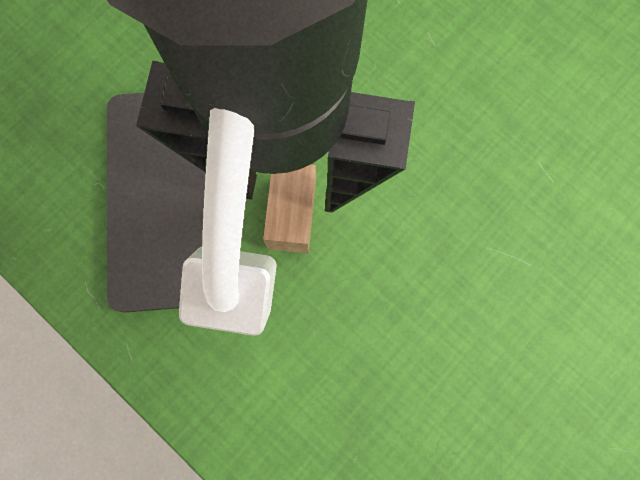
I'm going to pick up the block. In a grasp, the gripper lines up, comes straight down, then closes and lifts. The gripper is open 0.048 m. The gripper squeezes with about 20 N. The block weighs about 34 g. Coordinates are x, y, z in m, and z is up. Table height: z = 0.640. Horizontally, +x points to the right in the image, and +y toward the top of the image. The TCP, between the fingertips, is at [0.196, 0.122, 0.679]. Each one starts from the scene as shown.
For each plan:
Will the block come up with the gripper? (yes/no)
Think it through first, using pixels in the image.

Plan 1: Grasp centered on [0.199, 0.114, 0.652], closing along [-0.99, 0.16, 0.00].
Open fingertips: [263, 210] and [330, 220]
Their height above the table: 0.012 m
Way in: clear.
The fingers overlap it by 0.024 m from their tips.
Width at the pads: 0.029 m
Once gripped, the pads press on it head-on.
Weight: about 34 g
Center of mass: [291, 208], 0.003 m horizontally from the middle of where it's gripped
The pads can hold that.
Answer: yes

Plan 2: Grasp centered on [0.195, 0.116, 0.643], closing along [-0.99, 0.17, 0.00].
Open fingertips: [258, 209] and [324, 220]
Their height above the table: 0.003 m
Way in: clear.
The fingers overlap it by 0.033 m from their tips.
Width at the pads: 0.029 m
Once gripped, the pads press on it head-on.
Weight: about 34 g
Center of mass: [291, 208], 0.001 m horizontally from the middle of where it's gripped
The pads can hold that.
Answer: yes
